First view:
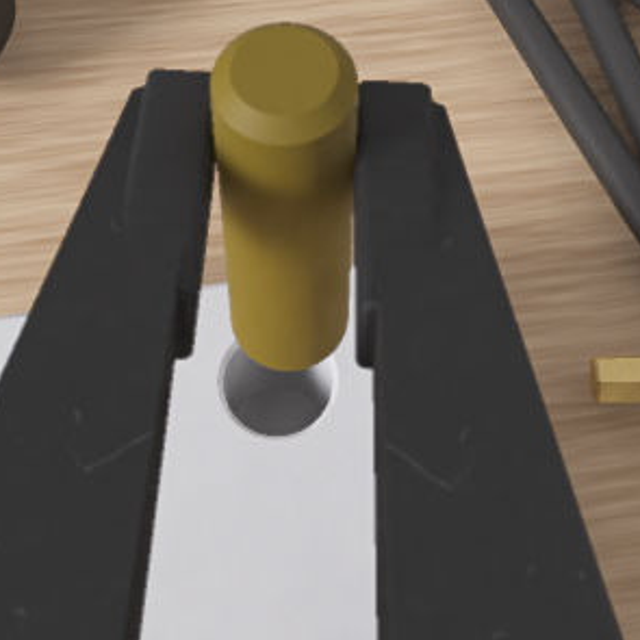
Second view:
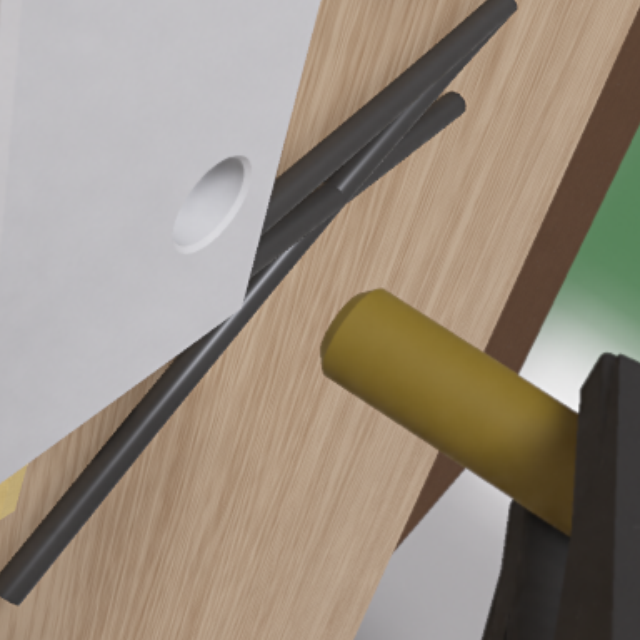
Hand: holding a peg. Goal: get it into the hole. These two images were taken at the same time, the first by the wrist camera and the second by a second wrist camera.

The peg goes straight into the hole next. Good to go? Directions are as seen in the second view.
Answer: No. Shift the peg 3.5 mm toward the top of the picture and 2.5 mm away from the viewer. Then guide it straight in.
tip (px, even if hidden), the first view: (289, 321)
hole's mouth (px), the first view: (278, 379)
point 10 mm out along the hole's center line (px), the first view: (277, 340)
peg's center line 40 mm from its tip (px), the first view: (284, 104)
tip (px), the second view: (343, 324)
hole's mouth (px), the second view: (213, 204)
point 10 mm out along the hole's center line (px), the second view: (278, 247)
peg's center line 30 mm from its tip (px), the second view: (556, 462)
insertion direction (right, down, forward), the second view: [-0.84, -0.52, 0.14]
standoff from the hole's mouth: 23.1 mm
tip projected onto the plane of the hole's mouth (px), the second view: (188, 223)
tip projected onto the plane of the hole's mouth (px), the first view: (289, 414)
